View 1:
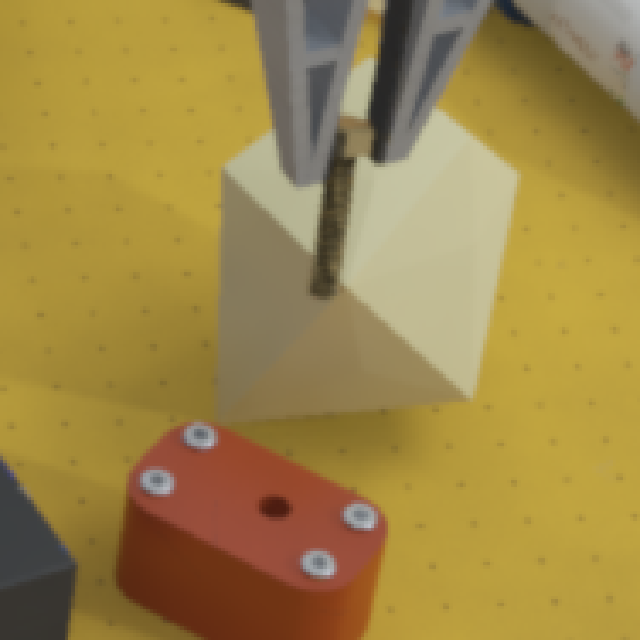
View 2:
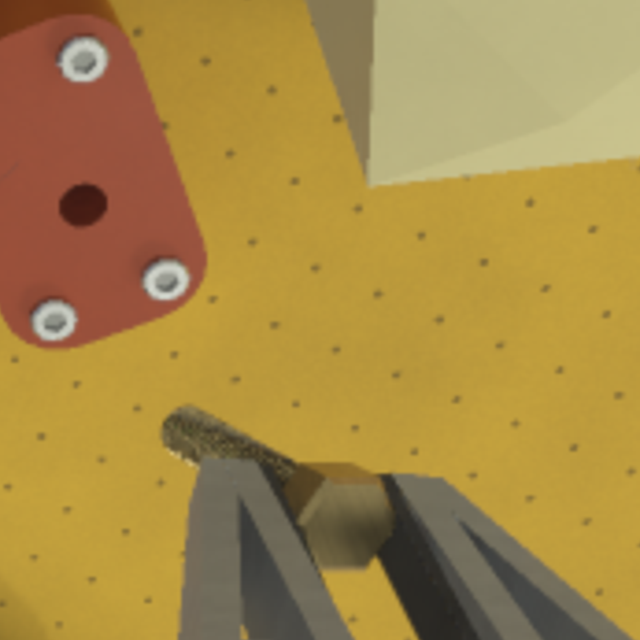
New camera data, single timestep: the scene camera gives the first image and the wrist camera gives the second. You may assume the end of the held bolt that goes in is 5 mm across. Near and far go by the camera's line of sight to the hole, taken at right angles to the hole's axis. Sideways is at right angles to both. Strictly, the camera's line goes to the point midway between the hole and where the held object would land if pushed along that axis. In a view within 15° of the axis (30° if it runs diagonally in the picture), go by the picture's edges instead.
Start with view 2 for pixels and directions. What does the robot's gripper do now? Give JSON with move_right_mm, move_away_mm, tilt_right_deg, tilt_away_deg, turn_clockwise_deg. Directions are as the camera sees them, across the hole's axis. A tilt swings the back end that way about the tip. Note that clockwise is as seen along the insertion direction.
{"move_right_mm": -1.4, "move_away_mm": -1.1, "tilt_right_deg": -19, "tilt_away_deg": 11, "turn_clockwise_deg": 0}
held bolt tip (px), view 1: (323, 294)
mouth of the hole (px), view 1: (274, 507)
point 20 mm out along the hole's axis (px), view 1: (290, 416)
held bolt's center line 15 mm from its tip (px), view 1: (335, 201)
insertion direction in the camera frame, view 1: [-0.08, 0.76, 0.65]
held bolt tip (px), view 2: (184, 430)
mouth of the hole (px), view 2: (83, 205)
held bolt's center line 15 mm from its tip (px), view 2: (266, 478)
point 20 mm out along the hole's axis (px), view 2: (115, 291)
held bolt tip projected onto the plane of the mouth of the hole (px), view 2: (97, 208)
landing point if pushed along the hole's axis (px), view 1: (284, 505)
